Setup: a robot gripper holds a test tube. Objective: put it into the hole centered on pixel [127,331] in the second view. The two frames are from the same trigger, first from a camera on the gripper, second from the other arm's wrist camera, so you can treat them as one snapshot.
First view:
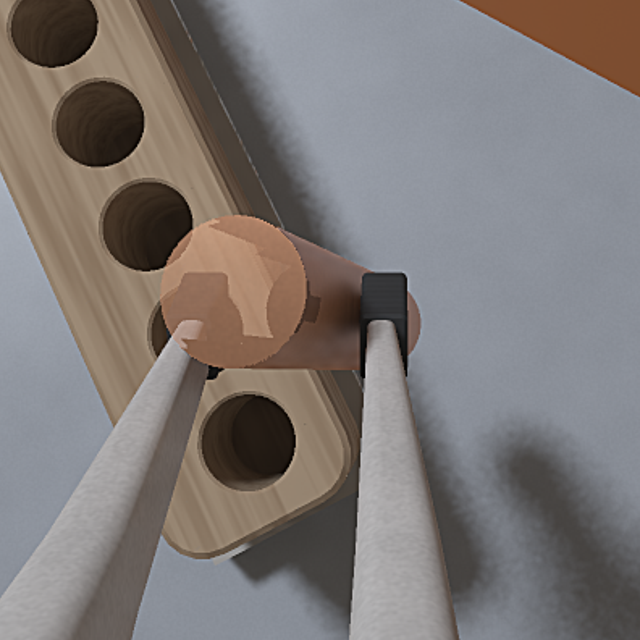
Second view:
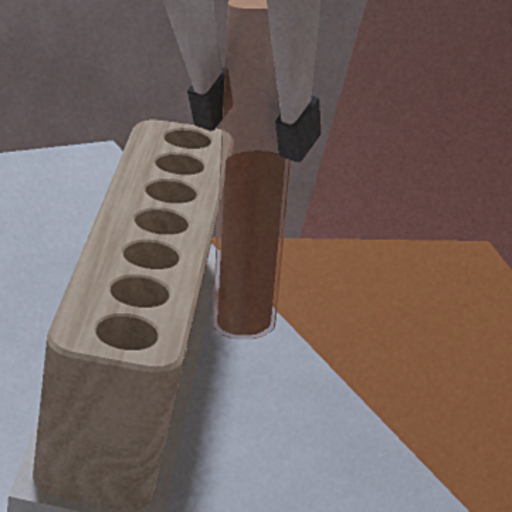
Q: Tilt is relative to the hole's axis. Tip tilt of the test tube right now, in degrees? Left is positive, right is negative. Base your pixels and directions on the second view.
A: -9°

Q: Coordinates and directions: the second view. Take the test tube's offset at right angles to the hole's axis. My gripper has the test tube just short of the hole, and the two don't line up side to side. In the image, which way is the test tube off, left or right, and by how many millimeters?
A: Right, 37.0 mm

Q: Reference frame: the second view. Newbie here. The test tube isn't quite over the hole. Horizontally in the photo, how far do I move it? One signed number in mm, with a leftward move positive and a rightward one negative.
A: +37.0 mm

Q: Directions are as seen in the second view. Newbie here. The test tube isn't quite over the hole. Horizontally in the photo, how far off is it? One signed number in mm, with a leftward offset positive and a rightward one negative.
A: -37.0 mm

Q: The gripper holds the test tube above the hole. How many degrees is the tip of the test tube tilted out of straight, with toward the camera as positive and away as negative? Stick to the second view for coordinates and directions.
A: +4°

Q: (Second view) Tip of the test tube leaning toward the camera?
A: Yes

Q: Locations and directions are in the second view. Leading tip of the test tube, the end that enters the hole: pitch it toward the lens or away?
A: Away
